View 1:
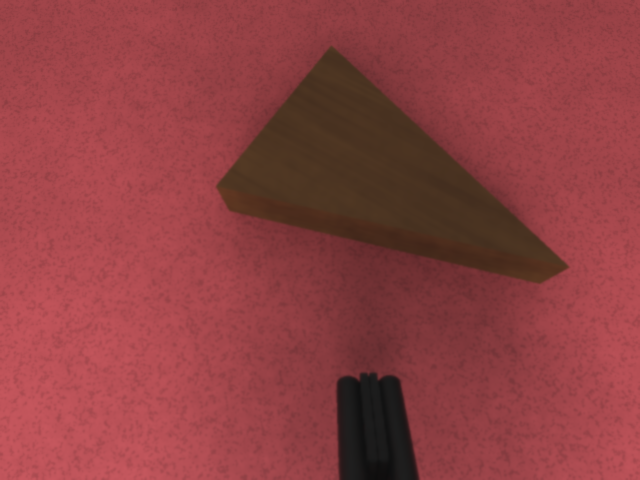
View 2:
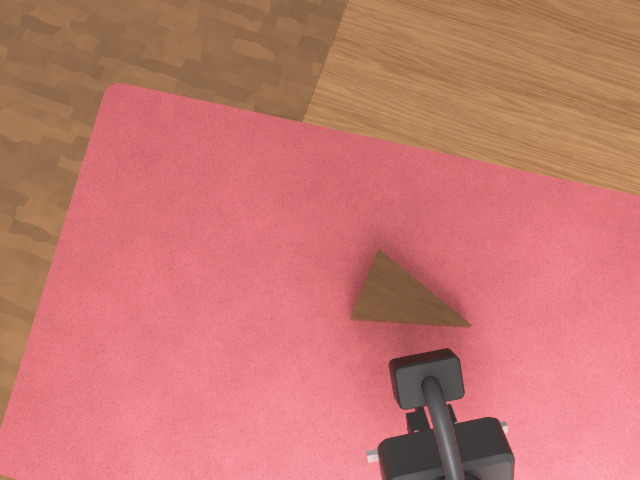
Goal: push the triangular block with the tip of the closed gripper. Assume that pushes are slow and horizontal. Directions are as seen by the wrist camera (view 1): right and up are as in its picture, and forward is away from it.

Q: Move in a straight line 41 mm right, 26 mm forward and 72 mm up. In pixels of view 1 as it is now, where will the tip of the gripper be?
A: [476, 159]

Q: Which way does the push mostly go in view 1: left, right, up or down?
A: up

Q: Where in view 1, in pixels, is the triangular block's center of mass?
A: [362, 171]

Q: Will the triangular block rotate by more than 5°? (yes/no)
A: yes
